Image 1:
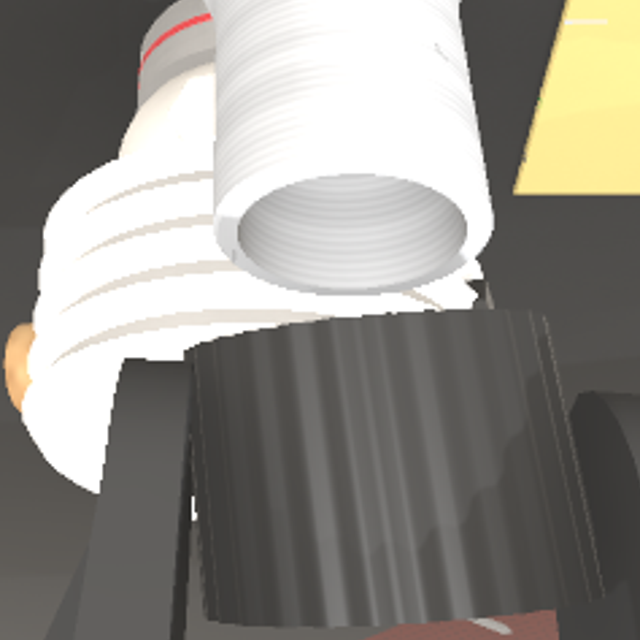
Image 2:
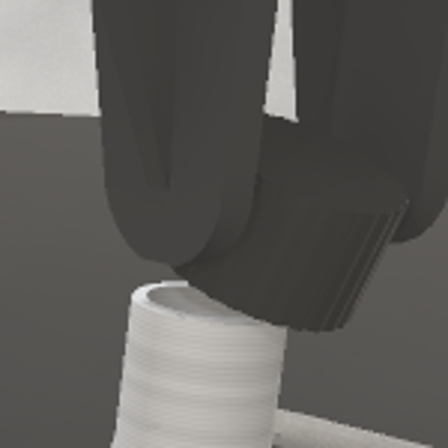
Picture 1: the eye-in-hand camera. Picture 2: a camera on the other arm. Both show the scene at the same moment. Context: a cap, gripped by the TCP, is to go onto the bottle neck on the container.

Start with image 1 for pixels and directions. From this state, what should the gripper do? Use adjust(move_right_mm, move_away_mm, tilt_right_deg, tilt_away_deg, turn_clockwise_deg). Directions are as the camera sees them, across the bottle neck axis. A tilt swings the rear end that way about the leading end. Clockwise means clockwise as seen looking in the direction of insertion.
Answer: adjust(-0.1, -5.3, -4, -18, 0)
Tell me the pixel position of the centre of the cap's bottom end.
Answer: (360, 339)
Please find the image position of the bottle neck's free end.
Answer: (350, 235)
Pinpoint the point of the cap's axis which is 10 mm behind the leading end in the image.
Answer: (386, 517)
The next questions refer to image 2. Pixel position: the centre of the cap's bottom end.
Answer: (252, 276)
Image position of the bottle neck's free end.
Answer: (210, 301)
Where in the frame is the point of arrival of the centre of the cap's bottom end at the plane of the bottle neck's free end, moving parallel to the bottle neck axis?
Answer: (247, 313)
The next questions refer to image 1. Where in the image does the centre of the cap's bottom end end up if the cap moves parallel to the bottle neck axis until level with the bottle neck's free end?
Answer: (355, 276)
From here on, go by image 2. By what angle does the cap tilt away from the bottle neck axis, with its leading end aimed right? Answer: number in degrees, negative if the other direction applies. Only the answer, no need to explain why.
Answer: -16
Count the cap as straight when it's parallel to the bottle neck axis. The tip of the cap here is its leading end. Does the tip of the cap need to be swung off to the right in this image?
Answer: Yes.
